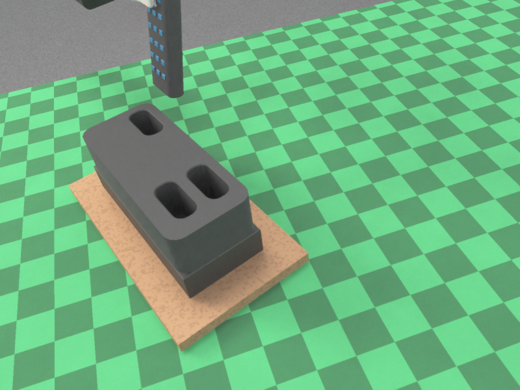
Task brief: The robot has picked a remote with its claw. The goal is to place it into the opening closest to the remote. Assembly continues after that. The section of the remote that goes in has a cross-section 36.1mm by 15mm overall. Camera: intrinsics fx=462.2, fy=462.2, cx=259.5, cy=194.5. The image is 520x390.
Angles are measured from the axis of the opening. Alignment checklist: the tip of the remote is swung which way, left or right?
left
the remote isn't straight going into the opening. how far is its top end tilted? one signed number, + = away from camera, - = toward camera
+3°
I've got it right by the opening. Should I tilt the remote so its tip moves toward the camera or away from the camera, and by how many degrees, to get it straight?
Tip away from the camera, 3°
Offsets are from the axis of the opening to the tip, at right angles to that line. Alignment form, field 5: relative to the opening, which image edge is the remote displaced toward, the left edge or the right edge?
Right edge
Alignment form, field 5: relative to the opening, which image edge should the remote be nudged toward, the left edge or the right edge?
Left edge
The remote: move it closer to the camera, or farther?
Closer
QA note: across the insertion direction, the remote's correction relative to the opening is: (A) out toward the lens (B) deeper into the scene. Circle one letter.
A
